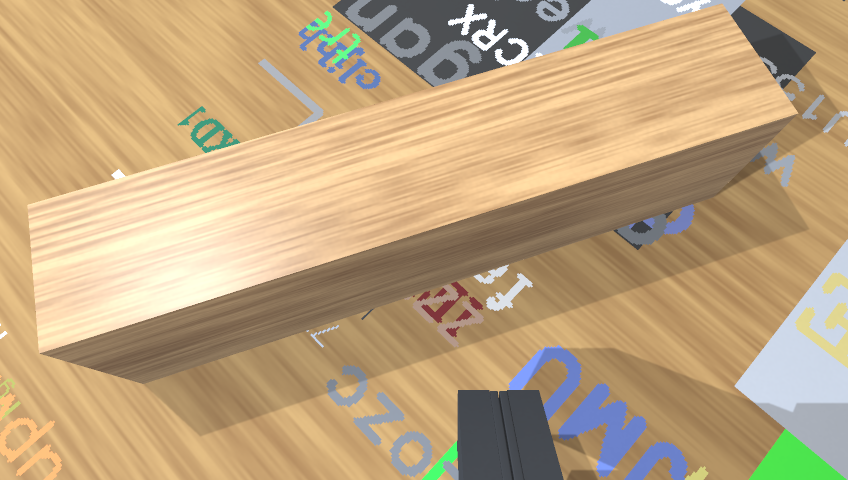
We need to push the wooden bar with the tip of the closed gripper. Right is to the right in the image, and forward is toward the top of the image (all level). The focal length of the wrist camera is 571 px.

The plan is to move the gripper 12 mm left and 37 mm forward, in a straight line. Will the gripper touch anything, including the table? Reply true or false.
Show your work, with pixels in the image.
Path of the gripper's tip: (496, 420) to (422, 219)
Height above the table: 15 mm to 15 mm
After 24 mm, a finger hits the wooden bar at (412, 261).
Answer: true
